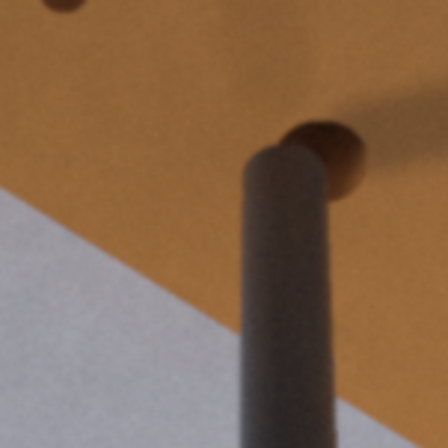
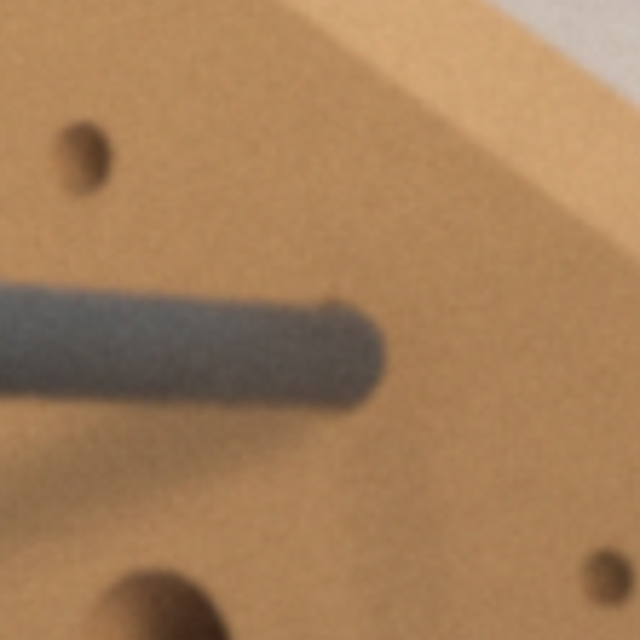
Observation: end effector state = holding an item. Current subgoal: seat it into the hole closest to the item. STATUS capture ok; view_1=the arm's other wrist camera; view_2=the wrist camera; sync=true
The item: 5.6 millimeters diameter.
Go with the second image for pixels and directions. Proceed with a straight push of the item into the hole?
No. Move the item 2.4 mm away from the camera. Then slide it straight in.
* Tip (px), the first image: (284, 180)
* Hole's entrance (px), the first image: (320, 162)
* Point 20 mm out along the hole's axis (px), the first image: (327, 335)
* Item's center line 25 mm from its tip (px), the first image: (287, 410)
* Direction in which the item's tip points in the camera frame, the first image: [-0.01, -0.62, 0.78]
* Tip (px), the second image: (341, 359)
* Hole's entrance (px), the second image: (331, 359)
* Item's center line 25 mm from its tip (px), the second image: (59, 343)
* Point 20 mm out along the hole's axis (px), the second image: (114, 347)
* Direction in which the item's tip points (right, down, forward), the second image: [0.60, -0.03, 0.80]
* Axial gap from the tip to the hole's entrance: 2.8 mm
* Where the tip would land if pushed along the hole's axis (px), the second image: (369, 360)
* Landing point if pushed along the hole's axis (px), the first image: (284, 158)
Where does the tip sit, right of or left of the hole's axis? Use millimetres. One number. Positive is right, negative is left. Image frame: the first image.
-2.4
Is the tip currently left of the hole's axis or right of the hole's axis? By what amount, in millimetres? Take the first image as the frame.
Left, 2.4 mm
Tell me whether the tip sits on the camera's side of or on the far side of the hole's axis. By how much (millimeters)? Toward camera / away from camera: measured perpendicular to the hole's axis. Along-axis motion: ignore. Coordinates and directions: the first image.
Camera's side, 0.3 mm
